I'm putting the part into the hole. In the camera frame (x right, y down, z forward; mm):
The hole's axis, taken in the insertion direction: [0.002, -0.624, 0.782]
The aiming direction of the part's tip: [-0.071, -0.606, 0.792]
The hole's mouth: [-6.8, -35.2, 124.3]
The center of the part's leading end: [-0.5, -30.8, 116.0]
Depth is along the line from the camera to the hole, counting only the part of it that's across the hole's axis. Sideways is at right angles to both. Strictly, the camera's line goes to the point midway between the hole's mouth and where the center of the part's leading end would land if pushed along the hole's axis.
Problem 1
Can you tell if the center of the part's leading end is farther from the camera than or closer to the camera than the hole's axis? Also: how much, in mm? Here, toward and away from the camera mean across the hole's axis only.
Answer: closer, 2.3 mm
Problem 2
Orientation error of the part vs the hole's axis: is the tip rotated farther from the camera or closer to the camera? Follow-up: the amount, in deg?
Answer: farther, 1°
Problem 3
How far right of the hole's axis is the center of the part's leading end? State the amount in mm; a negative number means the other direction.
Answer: 6.1
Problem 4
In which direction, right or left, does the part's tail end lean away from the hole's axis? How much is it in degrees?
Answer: right, 4°
